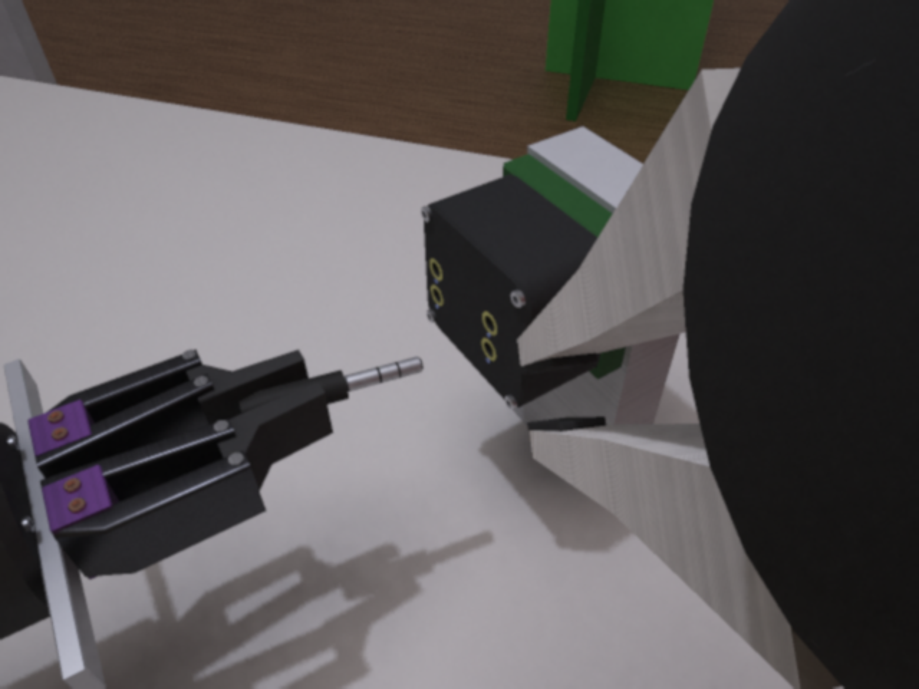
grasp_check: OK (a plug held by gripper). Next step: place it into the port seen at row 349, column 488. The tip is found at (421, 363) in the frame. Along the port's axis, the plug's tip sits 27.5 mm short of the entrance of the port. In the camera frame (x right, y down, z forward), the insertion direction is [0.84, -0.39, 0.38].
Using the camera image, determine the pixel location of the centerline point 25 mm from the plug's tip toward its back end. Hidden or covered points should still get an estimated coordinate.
(357, 380)
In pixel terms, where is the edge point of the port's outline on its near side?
(492, 348)
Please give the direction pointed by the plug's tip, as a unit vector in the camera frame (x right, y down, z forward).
[0.92, -0.24, 0.30]
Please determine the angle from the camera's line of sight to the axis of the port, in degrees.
66
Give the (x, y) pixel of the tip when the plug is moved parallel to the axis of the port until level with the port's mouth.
(481, 335)
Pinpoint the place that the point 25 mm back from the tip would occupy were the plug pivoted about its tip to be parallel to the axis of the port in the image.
(362, 391)
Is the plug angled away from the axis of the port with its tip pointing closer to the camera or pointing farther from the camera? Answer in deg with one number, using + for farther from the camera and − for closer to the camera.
-5
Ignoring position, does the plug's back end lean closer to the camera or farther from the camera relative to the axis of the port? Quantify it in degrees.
5 degrees farther
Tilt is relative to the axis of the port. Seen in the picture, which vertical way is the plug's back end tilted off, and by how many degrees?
Up, 10°
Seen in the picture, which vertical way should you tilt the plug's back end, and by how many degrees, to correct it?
Down, 10°
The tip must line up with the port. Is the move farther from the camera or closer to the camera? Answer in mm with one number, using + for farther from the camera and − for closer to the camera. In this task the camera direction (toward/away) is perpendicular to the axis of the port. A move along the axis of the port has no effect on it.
-1.0
